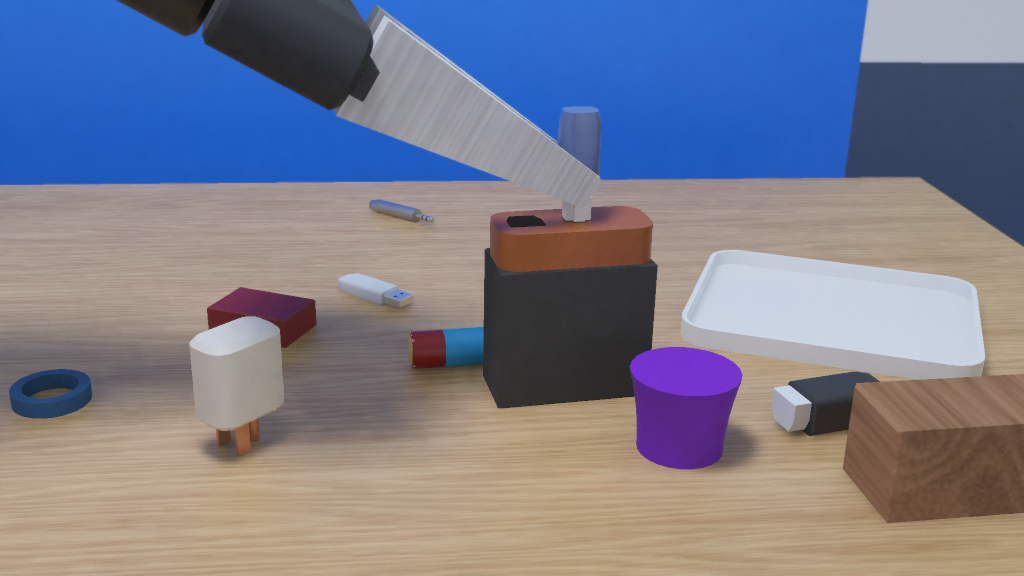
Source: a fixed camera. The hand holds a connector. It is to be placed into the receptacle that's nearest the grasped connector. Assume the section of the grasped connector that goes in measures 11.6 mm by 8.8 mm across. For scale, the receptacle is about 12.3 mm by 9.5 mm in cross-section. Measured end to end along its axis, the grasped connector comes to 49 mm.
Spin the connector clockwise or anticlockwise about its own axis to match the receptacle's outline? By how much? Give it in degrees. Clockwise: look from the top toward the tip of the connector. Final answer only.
0 deg
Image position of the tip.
(576, 218)
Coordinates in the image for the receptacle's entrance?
(576, 218)
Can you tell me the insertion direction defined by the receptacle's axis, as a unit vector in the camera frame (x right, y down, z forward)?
[-0.02, 0.93, 0.37]
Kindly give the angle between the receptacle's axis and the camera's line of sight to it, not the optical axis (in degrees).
72 deg
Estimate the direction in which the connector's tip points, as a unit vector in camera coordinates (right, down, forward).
[-0.02, 0.93, 0.37]
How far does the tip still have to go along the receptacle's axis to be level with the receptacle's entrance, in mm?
0.2 mm
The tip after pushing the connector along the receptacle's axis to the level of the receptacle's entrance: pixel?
(576, 218)
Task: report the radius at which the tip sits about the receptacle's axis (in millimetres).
0.2 mm
